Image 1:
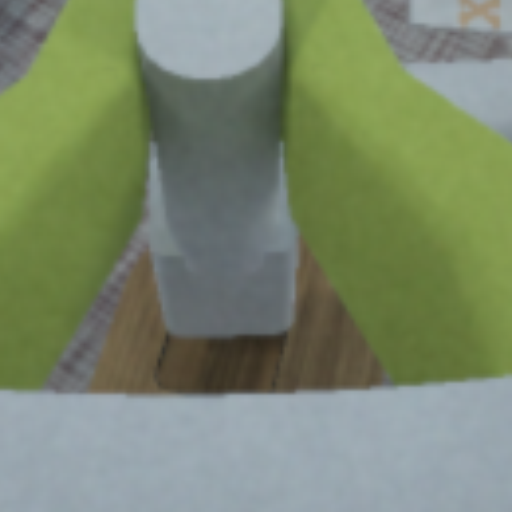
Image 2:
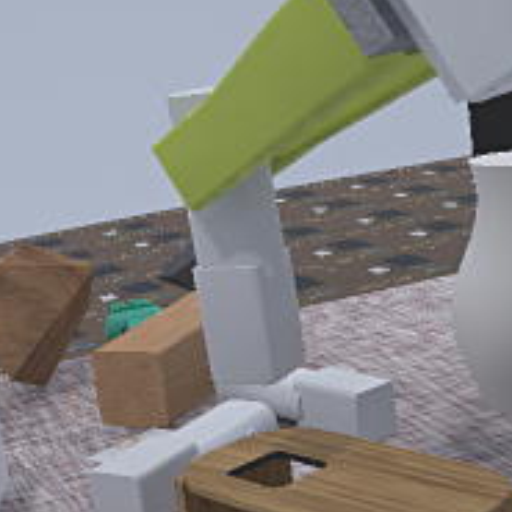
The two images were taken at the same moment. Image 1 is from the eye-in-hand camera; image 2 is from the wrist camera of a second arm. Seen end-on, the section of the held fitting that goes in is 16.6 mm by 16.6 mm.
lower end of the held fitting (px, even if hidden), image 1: [228, 281]
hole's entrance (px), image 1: [223, 348]
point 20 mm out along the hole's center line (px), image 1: [224, 301]
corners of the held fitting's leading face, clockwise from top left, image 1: [170, 232], [285, 228], [290, 332], [168, 336]
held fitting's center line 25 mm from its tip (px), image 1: [222, 193]
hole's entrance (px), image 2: [277, 468]
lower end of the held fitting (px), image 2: [260, 372]
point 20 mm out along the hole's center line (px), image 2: [267, 384]
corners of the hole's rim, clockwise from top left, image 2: [224, 473], [277, 450], [330, 463], [277, 488]
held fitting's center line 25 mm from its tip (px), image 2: [241, 262]
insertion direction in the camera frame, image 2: [0.15, 0.94, 0.30]
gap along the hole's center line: 22 mm
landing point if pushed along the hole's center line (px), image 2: [271, 466]
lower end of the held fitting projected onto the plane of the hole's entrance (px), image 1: [227, 336]
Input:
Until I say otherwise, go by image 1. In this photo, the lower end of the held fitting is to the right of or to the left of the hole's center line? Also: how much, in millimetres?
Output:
right, 1 mm
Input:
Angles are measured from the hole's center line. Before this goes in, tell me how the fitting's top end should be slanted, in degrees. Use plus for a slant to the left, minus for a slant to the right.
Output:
-2.0°
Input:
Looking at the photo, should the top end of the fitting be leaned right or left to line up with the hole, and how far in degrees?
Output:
Right, 2.0°
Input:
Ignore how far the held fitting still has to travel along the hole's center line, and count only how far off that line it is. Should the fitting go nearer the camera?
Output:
Yes
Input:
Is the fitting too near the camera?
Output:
No
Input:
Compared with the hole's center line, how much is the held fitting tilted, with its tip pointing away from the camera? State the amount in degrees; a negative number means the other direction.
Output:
-2.0
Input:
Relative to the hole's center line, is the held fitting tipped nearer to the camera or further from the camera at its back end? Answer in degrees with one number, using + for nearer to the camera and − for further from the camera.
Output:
-2.0
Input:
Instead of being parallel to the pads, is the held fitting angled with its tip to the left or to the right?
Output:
right
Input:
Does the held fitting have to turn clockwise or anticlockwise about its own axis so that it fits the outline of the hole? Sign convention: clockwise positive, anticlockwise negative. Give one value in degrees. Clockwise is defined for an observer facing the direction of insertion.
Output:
15.0
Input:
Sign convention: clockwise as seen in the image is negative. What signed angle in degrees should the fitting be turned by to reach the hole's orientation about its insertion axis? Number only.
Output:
-15.0
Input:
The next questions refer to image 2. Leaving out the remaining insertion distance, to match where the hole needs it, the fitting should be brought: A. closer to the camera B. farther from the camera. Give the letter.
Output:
A
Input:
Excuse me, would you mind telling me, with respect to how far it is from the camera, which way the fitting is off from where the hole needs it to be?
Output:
Too far from the camera
